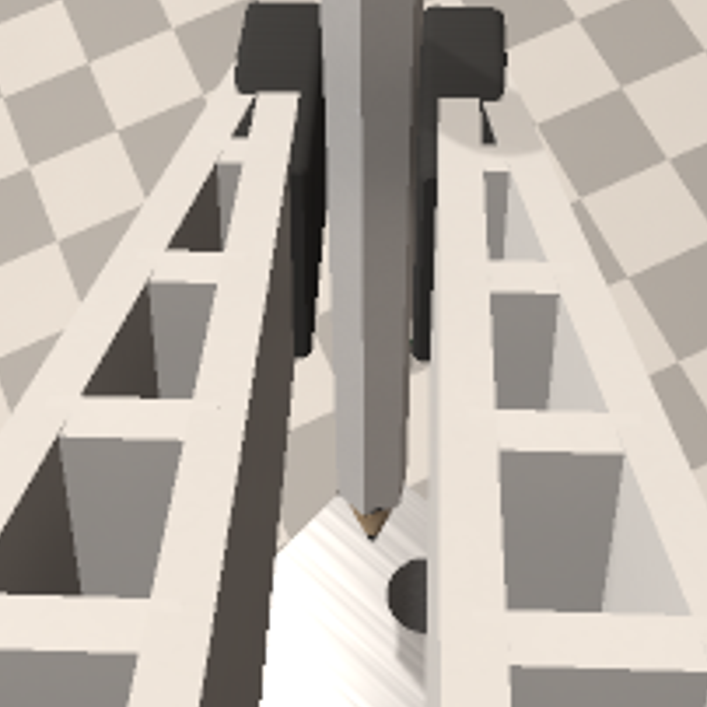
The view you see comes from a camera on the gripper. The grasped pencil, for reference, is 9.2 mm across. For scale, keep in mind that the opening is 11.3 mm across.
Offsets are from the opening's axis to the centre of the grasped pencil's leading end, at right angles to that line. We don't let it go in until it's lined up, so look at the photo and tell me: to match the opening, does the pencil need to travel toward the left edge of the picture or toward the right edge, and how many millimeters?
Toward the right edge, 7.8 mm
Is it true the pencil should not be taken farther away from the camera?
Yes
